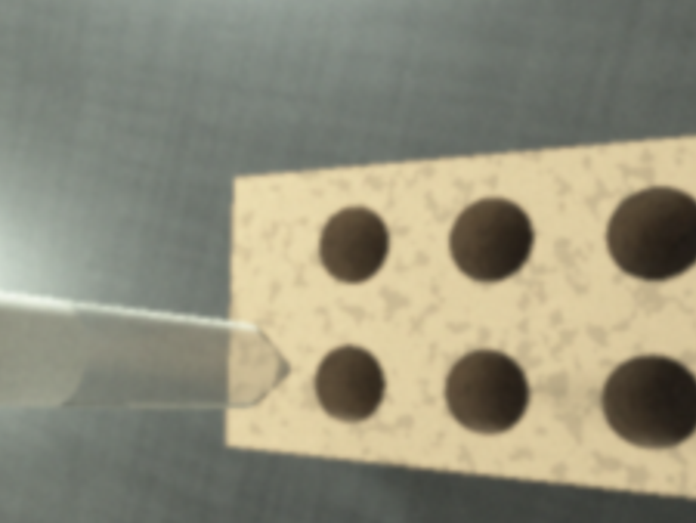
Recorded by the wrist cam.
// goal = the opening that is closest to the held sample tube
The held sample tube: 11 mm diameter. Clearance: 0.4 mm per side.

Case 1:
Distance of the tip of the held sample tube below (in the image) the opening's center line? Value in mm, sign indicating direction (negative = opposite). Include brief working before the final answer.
Leading end at (283, 368), opening at (349, 383)
Gap along the axis ≈ 14.4 mm
Pushed straight in, it lands at (333, 368)
Its miss has a component of 16.0 px toward the top of the picture
Scale that way ≈ 6.73 px/mm
Offset = 16.0 / 6.73 = 2.4 mm
So: -2.4

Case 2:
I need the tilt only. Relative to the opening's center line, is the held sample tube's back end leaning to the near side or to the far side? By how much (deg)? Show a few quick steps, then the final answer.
Leading end at (283, 368)
30 mm back along its center line: (138, 359)
If it were straight, that would be at (144, 370)
The difference has a component of 6.3 px to the far side
At about 6.78 px/mm, that's 6.3 / 6.78 = 0.9 mm
Its back end leans asin(0.9 / 30) = 2° that way, so its leading end points to the near side
So: 2° to the far side

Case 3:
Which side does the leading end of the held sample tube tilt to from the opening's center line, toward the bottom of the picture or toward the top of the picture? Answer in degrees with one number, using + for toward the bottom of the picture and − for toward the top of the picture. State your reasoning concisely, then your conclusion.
Leading end at (283, 368)
30 mm back along its center line: (138, 359)
If it were straight, that would be at (144, 370)
The difference has a component of 11.6 px toward the top of the picture
At about 8.8 px/mm, that's 11.6 / 8.8 = 1.3 mm
Its back end leans asin(1.3 / 30) = 2° that way, so its leading end points toward the bottom of the picture
So: 2

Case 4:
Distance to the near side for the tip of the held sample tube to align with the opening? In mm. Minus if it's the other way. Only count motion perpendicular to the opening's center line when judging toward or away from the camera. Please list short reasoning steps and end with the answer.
Leading end at (283, 368), opening at (349, 383)
Gap along the axis ≈ 14.4 mm
Pushed straight in, it lands at (333, 368)
Its miss has a component of 15.3 px to the far side
Scale that way ≈ 6.01 px/mm
Offset = 15.3 / 6.01 = 2.5 mm
So: 2.5

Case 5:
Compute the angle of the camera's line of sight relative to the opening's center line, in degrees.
28

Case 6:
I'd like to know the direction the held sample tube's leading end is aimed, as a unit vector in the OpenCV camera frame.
[0.63, 0.07, 0.77]
